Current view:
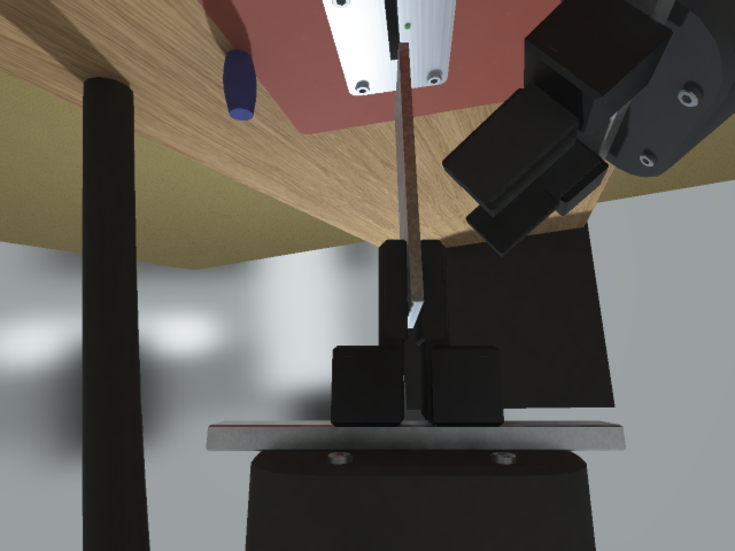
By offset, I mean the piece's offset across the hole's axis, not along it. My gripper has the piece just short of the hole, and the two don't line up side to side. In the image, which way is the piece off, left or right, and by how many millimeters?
Right, 0.8 mm
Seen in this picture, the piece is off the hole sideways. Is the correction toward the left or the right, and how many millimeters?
Toward the left, 0.8 mm
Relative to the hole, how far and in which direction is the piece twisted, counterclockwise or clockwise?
It's twisted 6° clockwise.
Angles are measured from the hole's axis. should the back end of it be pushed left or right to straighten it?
right
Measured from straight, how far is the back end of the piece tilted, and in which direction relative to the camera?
11°, toward the camera
